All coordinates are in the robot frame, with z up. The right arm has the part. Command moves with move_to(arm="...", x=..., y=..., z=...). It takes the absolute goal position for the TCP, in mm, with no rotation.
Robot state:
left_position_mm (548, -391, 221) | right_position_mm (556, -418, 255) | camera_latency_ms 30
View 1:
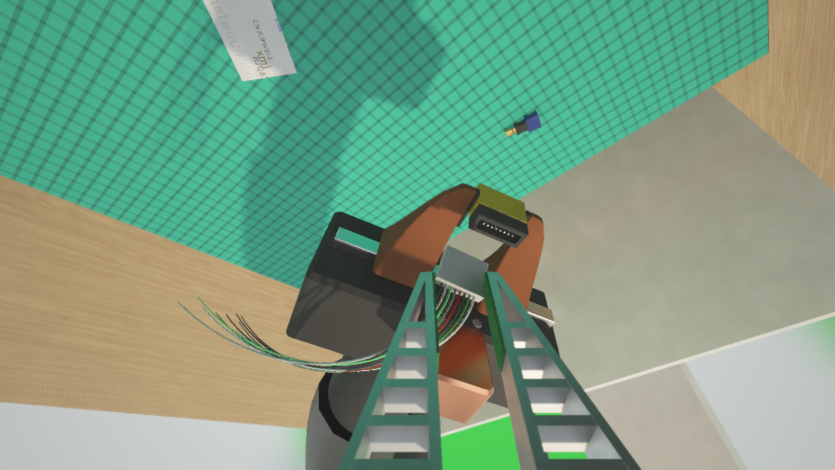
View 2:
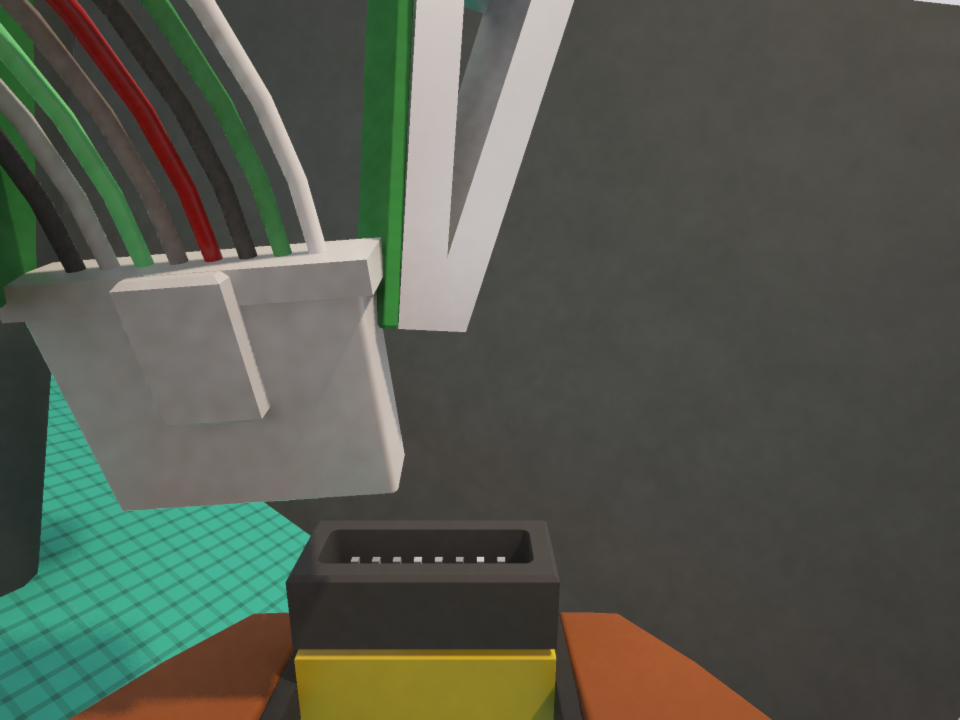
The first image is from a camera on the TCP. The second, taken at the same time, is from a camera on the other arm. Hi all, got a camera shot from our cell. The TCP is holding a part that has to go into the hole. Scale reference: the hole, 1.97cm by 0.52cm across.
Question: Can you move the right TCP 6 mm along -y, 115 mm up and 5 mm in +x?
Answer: move_to(arm="right", x=561, y=-424, z=370)
